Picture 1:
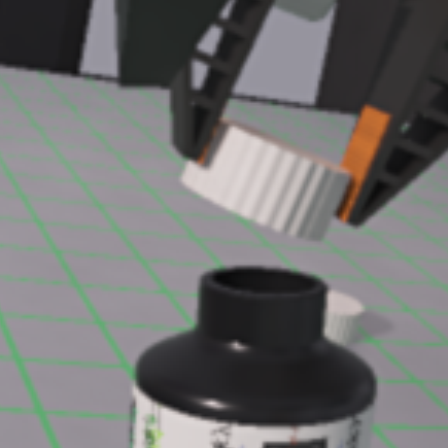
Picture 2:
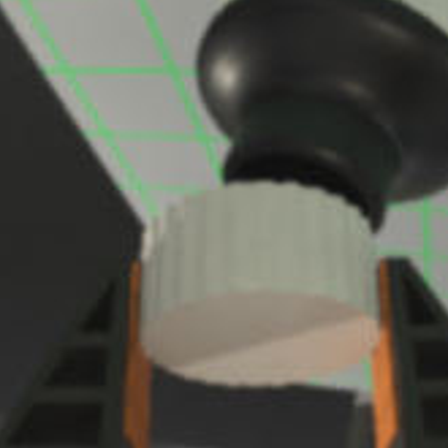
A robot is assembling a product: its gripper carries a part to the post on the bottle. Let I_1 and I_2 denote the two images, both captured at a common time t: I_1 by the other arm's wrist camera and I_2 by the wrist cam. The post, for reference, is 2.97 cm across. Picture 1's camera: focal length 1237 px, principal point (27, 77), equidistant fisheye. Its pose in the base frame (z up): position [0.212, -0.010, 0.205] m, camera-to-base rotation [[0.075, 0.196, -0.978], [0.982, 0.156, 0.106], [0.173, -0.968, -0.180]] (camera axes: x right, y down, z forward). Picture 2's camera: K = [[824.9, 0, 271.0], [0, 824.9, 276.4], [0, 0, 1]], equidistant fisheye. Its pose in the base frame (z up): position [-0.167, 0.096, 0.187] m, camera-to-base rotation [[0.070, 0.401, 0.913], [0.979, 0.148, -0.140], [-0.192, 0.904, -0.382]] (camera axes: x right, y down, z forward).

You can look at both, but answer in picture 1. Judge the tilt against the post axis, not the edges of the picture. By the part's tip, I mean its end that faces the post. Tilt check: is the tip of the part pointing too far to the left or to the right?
left

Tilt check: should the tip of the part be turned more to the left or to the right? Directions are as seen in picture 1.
right

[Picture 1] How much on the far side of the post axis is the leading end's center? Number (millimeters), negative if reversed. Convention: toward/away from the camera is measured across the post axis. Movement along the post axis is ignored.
6

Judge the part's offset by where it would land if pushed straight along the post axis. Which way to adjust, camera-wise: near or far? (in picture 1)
Near.
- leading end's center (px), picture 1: (251, 209)
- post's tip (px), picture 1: (264, 280)
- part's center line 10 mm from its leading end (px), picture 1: (269, 169)
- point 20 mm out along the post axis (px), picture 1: (270, 194)
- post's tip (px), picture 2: (300, 199)
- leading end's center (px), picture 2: (258, 246)
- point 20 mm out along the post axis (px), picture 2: (263, 297)
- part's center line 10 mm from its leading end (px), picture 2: (259, 303)
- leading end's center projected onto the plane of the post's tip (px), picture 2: (288, 171)
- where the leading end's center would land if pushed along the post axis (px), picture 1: (247, 273)

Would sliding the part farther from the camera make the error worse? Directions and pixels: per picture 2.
No

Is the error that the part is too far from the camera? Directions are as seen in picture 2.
No
